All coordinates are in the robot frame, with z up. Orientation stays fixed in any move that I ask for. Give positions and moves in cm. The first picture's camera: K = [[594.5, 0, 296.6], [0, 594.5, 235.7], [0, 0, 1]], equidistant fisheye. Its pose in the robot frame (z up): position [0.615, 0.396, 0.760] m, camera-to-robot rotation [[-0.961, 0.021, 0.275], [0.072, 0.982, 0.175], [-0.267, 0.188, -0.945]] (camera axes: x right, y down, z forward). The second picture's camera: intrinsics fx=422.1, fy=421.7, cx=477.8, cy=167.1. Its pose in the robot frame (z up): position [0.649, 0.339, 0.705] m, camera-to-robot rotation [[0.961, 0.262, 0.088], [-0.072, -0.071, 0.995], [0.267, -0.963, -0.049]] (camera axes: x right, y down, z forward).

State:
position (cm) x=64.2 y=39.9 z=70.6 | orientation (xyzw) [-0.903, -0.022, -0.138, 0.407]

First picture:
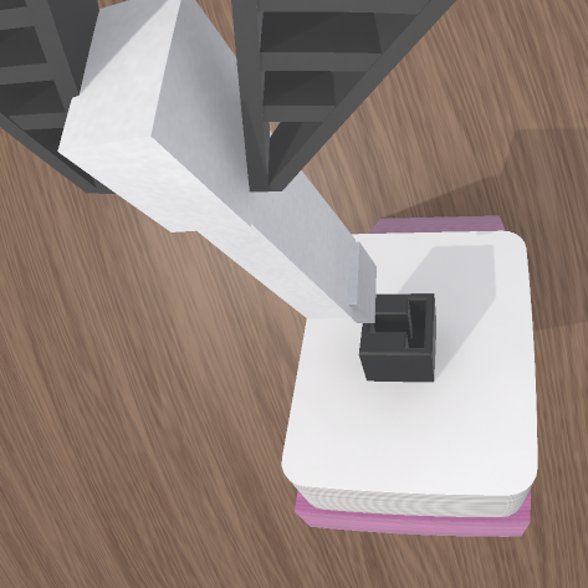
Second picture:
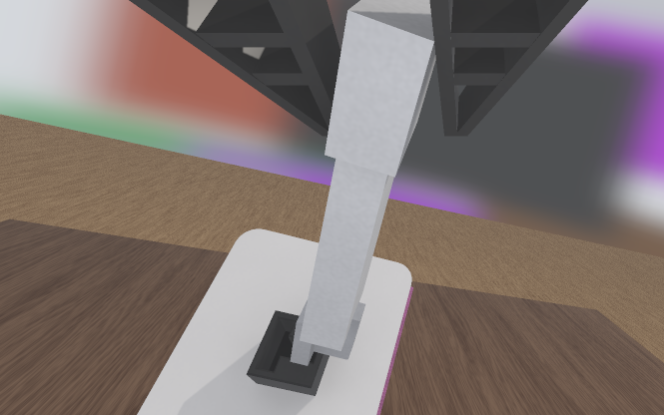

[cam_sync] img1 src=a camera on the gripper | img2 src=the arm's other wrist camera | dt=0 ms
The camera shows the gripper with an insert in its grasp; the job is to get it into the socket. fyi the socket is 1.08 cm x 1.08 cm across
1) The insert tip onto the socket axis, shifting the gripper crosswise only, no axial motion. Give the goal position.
x=63.4 y=39.9 z=70.6
